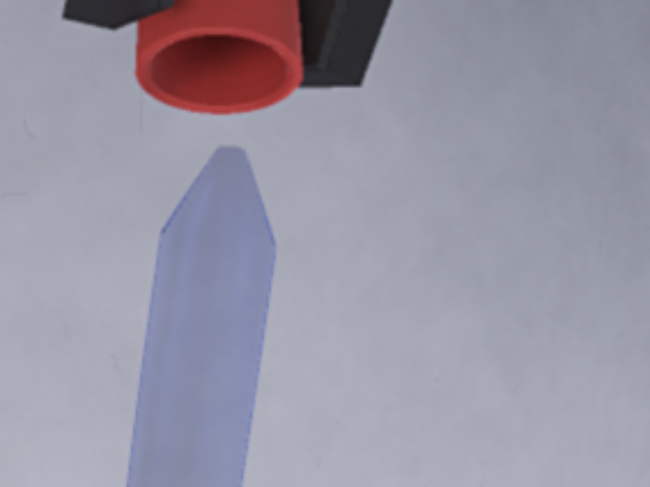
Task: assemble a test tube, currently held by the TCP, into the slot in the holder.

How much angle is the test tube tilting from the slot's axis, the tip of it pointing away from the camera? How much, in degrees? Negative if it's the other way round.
-7

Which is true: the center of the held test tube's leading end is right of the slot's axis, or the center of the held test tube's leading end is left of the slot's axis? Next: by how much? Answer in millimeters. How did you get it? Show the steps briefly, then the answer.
Tip at (231, 150), slot at (218, 76)
Gap along the axis ≈ 14.4 mm
Pushed straight in, it lands at (230, 81)
Its miss has a component of 12.0 px right
Scale that way ≈ 6.34 px/mm
Offset = 12.0 / 6.34 = 1.9 mm
=> 1.9 mm right

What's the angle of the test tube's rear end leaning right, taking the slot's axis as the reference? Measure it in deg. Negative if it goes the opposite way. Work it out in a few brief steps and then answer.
Tip at (231, 150)
50 mm back along its center line: (188, 451)
If it were straight, that would be at (230, 454)
The difference has a component of 42.7 px left
At about 6.7 px/mm, that's 42.7 / 6.7 = 6.4 mm
Its rear end leans asin(6.4 / 50) = 7° that way, so its tip points right
=> -7

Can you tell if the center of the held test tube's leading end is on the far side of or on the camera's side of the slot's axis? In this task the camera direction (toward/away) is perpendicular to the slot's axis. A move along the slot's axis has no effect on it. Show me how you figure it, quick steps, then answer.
Tip at (231, 150), slot at (218, 76)
Gap along the axis ≈ 14.4 mm
Pushed straight in, it lands at (230, 81)
Its miss has a component of 5.6 px away from the camera
Scale that way ≈ 3.26 px/mm
Offset = 5.6 / 3.26 = 1.7 mm
=> Far side
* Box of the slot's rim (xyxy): [149, 37, 288, 109]
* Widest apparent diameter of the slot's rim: 139 px
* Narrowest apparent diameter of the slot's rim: 71 px
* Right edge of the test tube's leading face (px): (245, 152)
